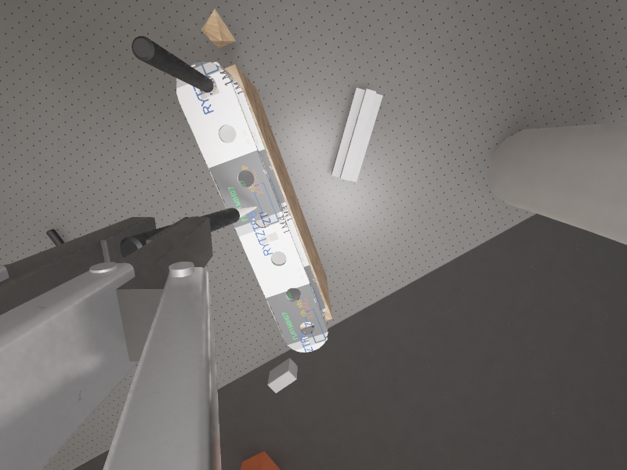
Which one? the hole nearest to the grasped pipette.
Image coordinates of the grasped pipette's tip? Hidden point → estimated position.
(255, 207)
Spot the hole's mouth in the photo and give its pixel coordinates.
(262, 220)
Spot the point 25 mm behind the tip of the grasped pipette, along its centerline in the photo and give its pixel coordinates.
(240, 212)
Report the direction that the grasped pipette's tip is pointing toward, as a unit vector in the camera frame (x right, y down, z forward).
[0.16, -0.20, 0.97]
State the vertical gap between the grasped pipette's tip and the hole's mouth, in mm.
4.0
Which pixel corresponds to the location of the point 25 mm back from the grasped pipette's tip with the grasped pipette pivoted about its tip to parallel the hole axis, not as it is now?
(248, 215)
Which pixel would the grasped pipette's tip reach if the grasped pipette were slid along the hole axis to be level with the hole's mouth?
(256, 206)
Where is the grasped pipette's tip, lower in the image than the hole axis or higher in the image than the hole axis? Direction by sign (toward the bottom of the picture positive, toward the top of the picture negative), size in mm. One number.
-9.5
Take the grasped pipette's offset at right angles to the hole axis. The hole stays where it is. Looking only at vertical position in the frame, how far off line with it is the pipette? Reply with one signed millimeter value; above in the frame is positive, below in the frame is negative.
+9.5 mm
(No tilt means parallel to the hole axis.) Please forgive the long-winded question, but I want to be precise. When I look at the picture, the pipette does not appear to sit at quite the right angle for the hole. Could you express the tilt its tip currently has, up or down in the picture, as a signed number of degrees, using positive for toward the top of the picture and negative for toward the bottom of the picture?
-4.3°
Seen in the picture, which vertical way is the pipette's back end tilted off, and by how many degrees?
Up, 4.3°
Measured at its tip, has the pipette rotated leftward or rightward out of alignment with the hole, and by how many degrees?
Rightward, 10.4°
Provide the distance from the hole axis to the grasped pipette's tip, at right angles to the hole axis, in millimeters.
10.1
